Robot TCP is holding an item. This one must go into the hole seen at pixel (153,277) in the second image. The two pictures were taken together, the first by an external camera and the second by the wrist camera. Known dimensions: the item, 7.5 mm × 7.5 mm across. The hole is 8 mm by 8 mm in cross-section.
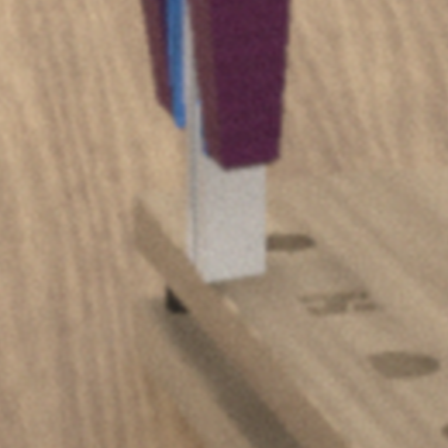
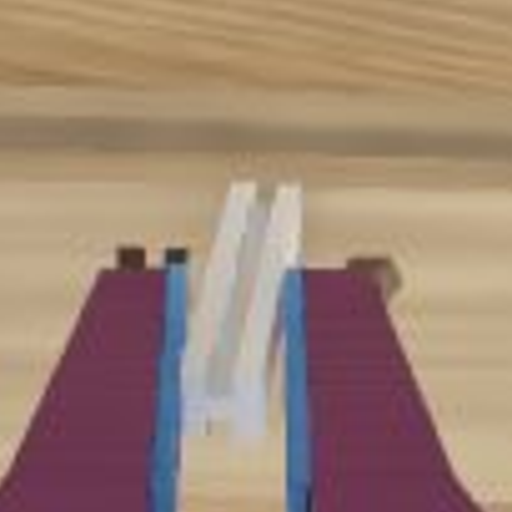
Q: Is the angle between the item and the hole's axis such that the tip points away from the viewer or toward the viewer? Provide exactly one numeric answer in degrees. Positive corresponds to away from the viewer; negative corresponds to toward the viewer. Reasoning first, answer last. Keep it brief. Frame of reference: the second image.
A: Tip at (266,213)
30 mm back along its center line: (226,381)
If it were straight, that would be at (279,398)
The difference has a component of 15.2 px toward the viewer
At about 8.34 px/mm, that's 15.2 / 8.34 = 1.8 mm
Its tail end leans asin(1.8 / 30) = 3° that way, so its tip points away from the viewer
So: 3
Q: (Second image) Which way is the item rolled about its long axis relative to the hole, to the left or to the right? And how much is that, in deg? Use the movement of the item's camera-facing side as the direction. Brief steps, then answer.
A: Across its tip, its midline runs from (232,211) to (300,216)
Matched to the hole, that would run from (232,209) to (300,217)
So it's rolled about 3° to the left
So: 3° left
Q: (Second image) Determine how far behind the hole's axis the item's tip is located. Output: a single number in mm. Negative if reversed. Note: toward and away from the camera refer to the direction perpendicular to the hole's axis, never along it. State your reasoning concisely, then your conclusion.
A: The second image: tip at (266,213), hole at (153,277)
The first image: tip at (225,263), hole at (338,301)
Let g be the gap along the axis, d the offset away from the second image's camera, and s the offset to the right in the second image
s ≈ 12.7 mm
In the second image it looks -7.2 mm out along the axis: 0.6 g + 0.8 d - 0.05 s = -7.2
In the first image it looks 4.5 mm out along the axis: 0.95 g + 0.1 d + 0.29 s = 4.5
Solving: g = 1.9 mm, d = -9.6 mm
So: -9.6
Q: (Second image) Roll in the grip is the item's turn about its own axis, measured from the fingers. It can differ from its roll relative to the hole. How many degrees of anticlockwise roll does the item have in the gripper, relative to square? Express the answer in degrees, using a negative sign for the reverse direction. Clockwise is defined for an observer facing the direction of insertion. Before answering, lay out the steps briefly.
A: Across its tip, its midline runs from (232,211) to (300,216)
Square in the fingers, that would run from (232,211) to (300,216)
So it's rolled about 0°
So: 0
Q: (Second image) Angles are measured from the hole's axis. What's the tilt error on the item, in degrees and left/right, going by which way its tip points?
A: 10° right
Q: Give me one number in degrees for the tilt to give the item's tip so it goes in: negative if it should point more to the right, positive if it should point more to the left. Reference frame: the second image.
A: +10°
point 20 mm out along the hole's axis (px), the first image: (341,135)
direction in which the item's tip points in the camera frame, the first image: [0.09, 0.83, 0.55]
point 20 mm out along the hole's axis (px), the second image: (149,396)
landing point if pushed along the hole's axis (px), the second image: (265,203)
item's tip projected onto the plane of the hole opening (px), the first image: (225,279)
